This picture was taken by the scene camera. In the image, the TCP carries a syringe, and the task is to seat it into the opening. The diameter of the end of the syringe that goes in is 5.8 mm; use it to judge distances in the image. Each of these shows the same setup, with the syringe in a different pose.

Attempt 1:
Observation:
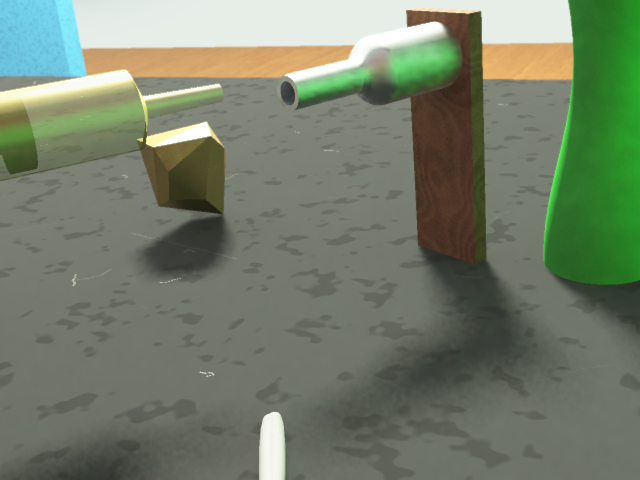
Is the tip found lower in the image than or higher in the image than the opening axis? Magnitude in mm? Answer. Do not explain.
higher, 4.4 mm
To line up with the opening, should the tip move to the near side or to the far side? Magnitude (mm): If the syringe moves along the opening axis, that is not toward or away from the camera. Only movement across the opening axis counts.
near side, 14.8 mm
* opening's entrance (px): (287, 93)
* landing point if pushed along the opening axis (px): (254, 84)

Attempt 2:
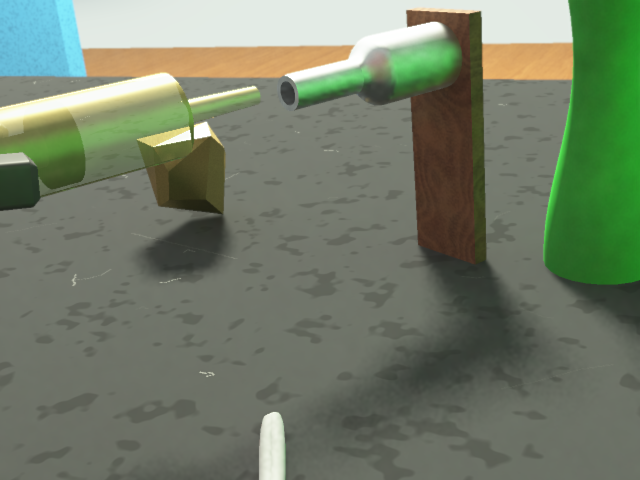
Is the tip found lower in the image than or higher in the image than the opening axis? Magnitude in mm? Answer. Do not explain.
higher, 1.5 mm
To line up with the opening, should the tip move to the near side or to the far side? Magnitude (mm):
far side, 0.3 mm
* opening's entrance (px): (287, 93)
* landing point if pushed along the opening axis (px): (286, 87)

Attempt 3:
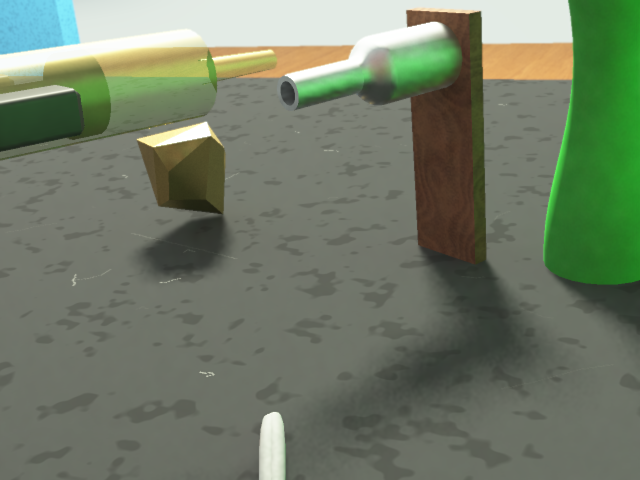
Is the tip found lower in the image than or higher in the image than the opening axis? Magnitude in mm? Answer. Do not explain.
higher, 9.3 mm
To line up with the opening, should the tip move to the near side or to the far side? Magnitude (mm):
far side, 3.5 mm
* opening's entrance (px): (287, 93)
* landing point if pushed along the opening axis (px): (286, 56)

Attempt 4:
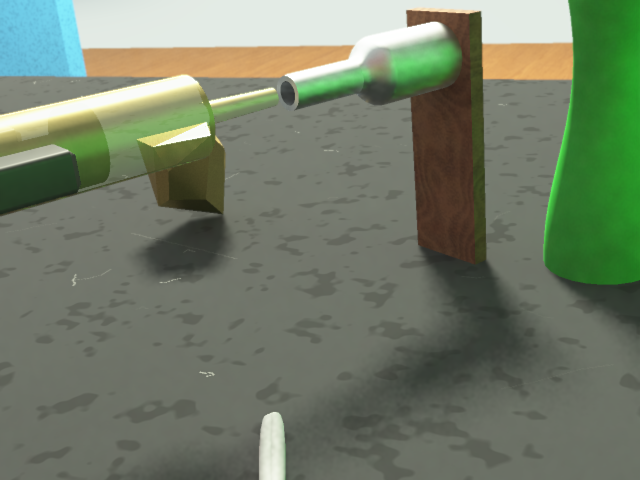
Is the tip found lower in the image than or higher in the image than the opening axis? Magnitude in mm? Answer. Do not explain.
0.0 mm
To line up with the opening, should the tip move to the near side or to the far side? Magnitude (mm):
0.0 mm
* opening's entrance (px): (287, 93)
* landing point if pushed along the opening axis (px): (287, 93)

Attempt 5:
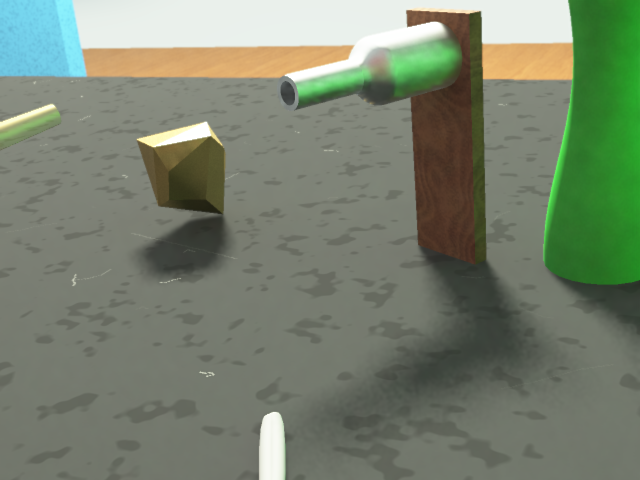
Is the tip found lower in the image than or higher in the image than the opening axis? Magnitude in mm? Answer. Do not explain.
higher, 8.0 mm
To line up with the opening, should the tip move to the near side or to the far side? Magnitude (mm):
near side, 0.6 mm
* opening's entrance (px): (287, 93)
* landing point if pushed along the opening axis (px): (279, 63)

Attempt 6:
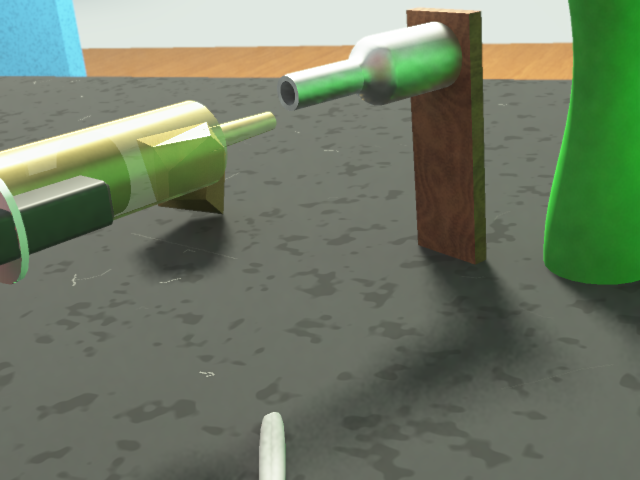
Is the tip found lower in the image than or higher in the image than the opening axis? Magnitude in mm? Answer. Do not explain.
lower, 5.7 mm
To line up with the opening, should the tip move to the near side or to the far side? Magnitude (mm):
far side, 0.3 mm
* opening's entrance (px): (287, 93)
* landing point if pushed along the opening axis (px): (293, 114)

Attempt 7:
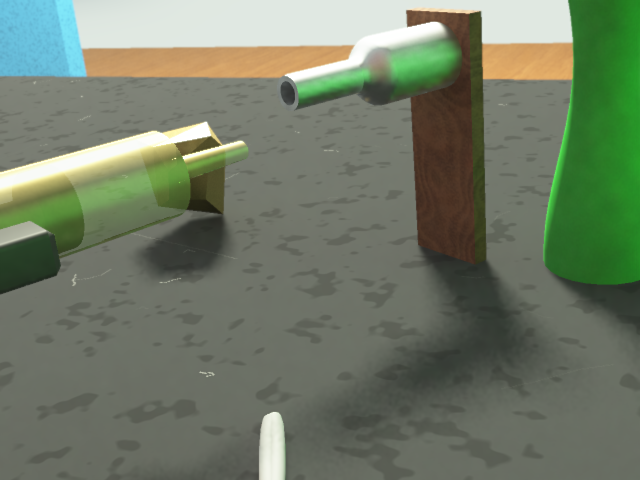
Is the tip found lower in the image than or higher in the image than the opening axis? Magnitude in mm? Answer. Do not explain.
lower, 10.9 mm
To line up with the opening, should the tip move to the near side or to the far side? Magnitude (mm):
far side, 1.4 mm
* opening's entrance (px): (287, 93)
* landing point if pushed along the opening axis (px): (301, 133)

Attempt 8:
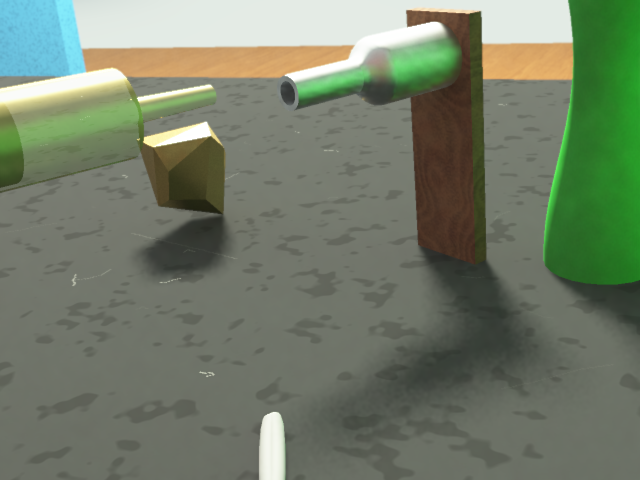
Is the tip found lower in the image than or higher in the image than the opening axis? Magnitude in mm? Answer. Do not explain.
higher, 4.2 mm
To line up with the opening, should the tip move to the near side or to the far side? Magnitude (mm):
far side, 4.8 mm
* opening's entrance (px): (287, 93)
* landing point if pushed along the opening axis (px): (294, 74)
